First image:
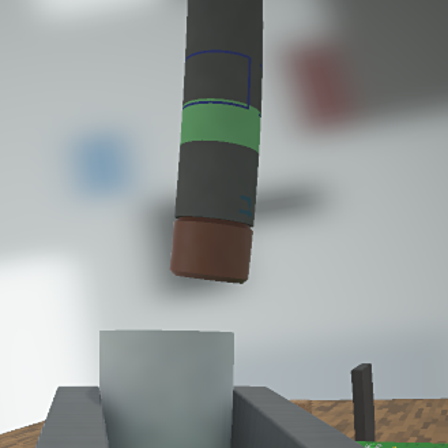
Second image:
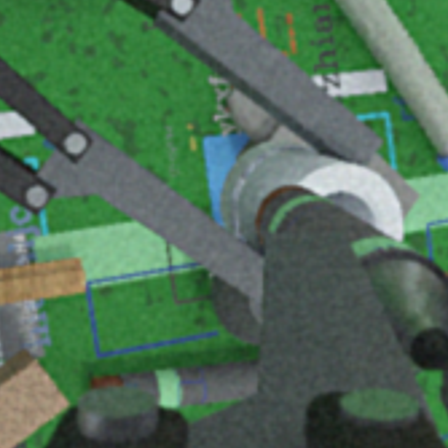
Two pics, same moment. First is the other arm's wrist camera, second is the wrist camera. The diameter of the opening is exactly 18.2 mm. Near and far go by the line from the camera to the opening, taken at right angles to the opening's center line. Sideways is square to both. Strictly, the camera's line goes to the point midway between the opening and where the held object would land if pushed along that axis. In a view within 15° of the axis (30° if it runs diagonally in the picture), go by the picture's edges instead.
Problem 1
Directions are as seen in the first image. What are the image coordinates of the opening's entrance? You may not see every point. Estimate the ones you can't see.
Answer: x=166, y=331

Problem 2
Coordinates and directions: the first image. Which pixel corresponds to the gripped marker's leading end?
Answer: x=208, y=279

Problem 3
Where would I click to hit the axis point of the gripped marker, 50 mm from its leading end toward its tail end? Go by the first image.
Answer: x=224, y=45

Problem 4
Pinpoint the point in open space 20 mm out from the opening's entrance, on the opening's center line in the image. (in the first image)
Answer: x=166, y=244

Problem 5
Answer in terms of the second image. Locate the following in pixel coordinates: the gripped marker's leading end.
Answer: x=291, y=221

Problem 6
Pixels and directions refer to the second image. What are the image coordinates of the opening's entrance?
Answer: x=341, y=231

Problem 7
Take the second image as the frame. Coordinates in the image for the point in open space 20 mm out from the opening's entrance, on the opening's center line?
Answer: x=375, y=247

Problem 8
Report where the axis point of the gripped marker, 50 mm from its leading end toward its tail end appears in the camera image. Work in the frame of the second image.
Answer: x=332, y=257

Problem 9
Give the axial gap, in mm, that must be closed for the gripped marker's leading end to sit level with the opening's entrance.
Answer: 10.4 mm

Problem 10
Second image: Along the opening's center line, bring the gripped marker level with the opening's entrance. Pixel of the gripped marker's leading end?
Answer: x=277, y=213

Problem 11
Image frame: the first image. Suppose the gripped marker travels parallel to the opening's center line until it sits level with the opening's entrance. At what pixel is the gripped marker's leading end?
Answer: x=208, y=331

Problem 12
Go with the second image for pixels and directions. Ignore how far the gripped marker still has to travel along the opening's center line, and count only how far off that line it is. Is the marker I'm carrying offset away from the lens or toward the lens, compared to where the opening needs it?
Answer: It's offset toward the lens.

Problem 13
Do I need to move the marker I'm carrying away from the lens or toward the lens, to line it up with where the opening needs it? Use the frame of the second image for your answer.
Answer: I need to move it away from the lens.

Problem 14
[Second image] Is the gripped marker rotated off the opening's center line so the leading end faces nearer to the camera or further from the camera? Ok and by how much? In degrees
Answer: Further, 10 degrees

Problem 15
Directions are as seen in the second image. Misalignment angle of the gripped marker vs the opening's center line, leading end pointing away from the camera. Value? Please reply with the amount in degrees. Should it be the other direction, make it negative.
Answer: 10
